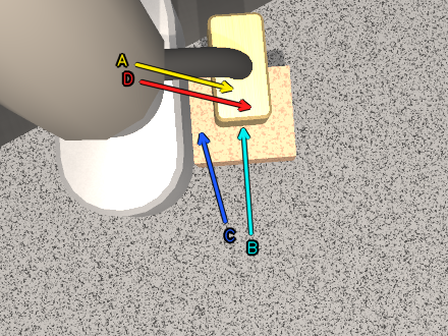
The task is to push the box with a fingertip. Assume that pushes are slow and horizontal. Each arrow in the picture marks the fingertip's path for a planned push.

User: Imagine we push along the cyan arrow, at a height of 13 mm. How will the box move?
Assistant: It slides along with almost no turn.
